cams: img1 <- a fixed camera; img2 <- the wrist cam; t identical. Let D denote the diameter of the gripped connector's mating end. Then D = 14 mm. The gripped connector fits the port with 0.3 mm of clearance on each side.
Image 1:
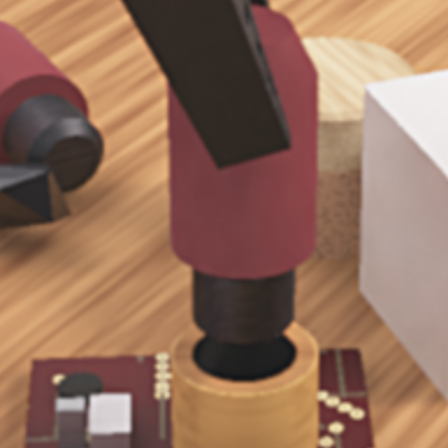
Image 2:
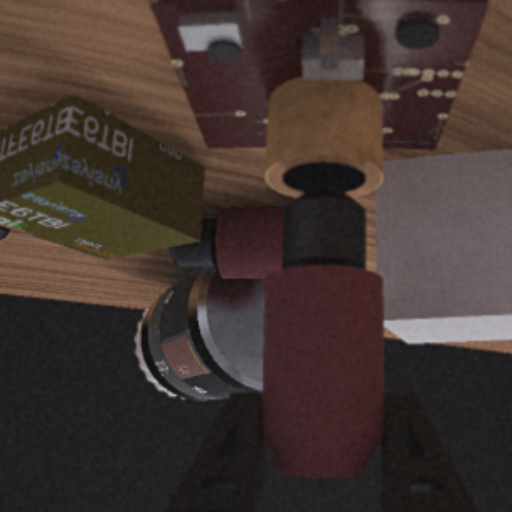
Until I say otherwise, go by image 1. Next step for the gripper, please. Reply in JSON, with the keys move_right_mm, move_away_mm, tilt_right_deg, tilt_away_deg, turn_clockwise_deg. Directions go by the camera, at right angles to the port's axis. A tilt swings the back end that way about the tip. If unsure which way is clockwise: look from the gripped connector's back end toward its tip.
{"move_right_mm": 0.1, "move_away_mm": -0.2, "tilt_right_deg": -1, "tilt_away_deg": 0, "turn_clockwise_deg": 0}
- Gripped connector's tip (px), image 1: (243,327)
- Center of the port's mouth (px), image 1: (244,353)
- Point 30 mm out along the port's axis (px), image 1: (242,163)
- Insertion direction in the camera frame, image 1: [-0.06, 0.86, 0.51]
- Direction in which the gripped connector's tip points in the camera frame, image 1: [-0.07, 0.86, 0.51]
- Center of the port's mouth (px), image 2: (324,179)
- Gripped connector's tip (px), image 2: (324,200)
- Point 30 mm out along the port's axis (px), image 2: (322,351)
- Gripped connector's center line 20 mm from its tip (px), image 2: (323,316)
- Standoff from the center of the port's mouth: 0.0041 m
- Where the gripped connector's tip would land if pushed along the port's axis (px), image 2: (325,178)
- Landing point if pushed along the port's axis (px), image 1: (244,352)
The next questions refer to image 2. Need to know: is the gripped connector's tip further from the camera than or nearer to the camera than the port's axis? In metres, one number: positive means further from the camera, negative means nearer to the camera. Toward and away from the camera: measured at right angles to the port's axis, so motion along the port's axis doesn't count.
-0.0001
